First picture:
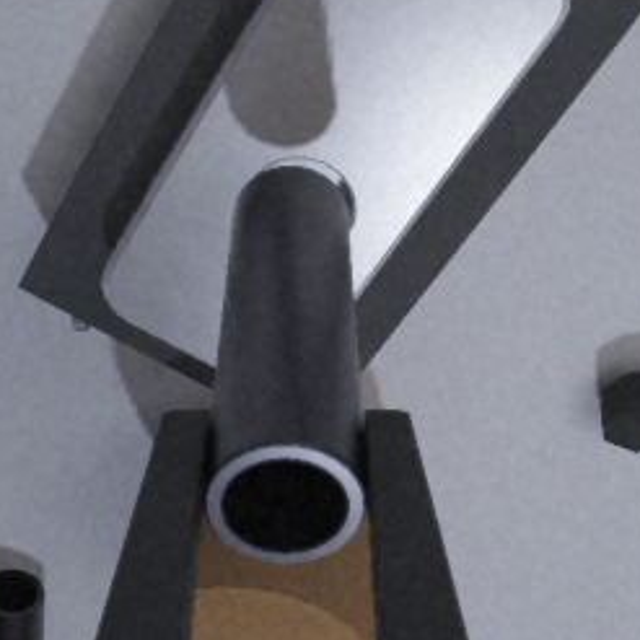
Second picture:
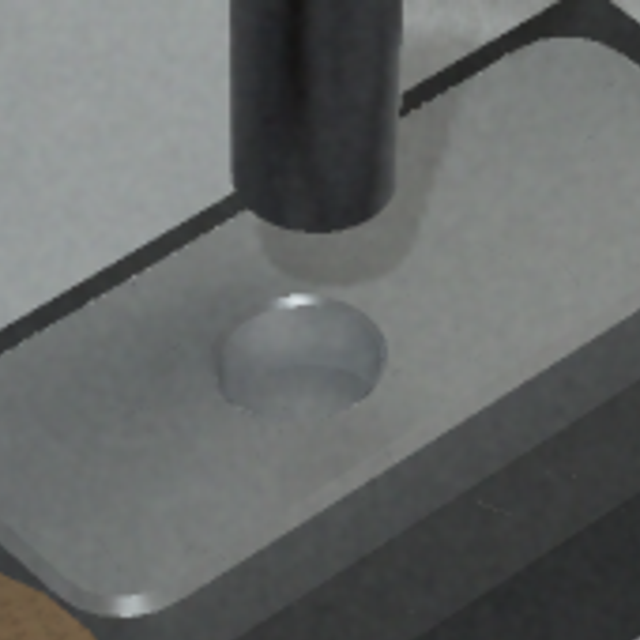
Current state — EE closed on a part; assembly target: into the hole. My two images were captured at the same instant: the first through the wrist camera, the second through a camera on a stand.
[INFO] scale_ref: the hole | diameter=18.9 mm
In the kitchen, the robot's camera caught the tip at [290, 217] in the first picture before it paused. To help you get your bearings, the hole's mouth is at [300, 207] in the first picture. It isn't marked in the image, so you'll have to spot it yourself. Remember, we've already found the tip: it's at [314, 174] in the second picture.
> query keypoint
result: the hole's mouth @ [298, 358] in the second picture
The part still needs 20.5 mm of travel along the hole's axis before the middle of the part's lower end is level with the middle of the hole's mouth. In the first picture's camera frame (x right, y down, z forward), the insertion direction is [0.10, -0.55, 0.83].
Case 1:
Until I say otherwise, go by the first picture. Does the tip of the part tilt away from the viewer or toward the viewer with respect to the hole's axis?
away

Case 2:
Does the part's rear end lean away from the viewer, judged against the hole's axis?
no

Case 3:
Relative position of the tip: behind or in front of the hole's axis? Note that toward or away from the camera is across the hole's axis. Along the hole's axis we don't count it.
in front

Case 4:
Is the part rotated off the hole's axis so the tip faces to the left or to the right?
left
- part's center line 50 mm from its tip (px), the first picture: [287, 401]
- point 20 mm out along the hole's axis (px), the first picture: [288, 263]
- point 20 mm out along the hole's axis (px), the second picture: [282, 230]
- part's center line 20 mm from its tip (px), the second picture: [315, 40]
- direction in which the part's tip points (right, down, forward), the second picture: [-0.11, 0.61, 0.79]
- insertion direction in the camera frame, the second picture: [-0.01, 0.62, 0.79]
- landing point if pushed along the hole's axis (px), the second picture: [329, 306]
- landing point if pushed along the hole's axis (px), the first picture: [302, 162]

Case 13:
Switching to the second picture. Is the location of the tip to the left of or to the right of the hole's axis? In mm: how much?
right, 4.3 mm

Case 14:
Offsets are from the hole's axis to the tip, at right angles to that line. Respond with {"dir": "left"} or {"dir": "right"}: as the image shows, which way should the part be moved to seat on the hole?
{"dir": "left"}
